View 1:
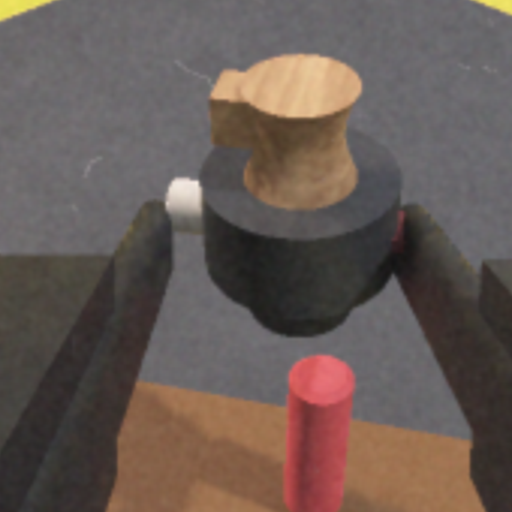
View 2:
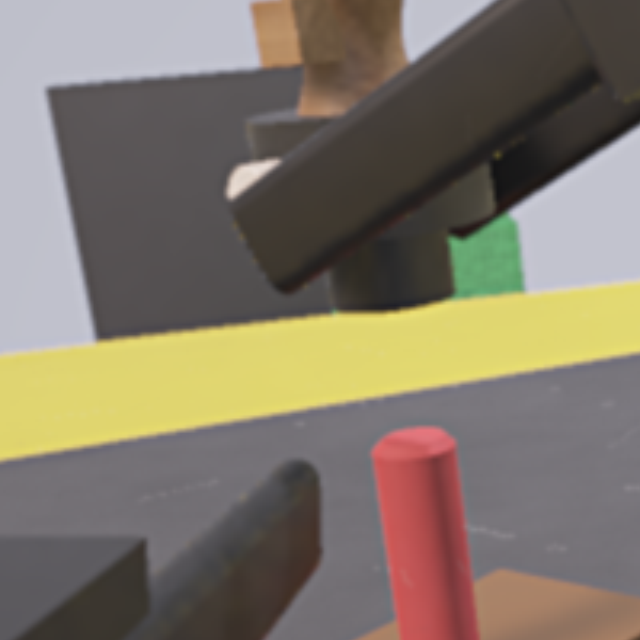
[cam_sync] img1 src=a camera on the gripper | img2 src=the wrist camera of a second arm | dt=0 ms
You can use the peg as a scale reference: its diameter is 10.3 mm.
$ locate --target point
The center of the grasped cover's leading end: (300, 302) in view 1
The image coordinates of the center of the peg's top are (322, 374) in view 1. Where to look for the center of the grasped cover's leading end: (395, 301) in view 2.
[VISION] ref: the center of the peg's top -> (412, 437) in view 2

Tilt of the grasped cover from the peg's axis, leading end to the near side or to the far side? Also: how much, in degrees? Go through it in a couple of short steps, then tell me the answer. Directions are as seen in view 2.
If it were straight, the grasped cover would be seen about 81° from end-on
It's seen about 79° from end-on
Its rear end leans 81 - 79 = 2° to the near side, so its leading end points to the far side
Final answer: 2° to the far side
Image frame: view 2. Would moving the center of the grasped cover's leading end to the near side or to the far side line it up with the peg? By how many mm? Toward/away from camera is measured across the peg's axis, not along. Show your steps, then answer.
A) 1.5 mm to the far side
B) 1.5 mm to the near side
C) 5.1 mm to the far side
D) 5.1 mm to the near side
View 2: leading end at (395, 301), peg at (412, 437)
View 1: leading end at (300, 302), peg at (322, 374)
Let g be the gap along the axis, d the offset away from view 2's camera, and s the offset to the right in view 2
s ≈ 0.1 mm
In view 2 it looks 16.3 mm out along the axis: 0.97 g + 0.25 d = 16.3
In view 1 it looks -3.8 mm across the axis (right is positive): 0.76 d + 0.65 s = -3.8
Solving: g = 18.1 mm, d = -5.1 mm
Final answer: C
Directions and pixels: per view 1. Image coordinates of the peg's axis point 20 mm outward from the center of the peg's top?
(328, 279)
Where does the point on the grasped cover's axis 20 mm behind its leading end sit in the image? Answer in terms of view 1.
(300, 191)
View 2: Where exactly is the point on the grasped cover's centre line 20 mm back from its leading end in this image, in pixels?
(367, 130)
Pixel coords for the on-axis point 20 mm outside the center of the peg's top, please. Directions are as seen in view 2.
(391, 280)
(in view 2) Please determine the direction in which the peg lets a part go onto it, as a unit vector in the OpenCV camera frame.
[0.08, 0.95, 0.30]
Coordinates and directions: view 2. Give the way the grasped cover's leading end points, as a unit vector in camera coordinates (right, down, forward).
[0.10, 0.94, 0.32]
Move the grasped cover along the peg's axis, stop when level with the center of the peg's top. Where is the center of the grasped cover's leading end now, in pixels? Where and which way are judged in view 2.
(415, 447)
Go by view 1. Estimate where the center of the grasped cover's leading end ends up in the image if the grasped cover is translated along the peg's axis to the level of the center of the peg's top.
(296, 388)
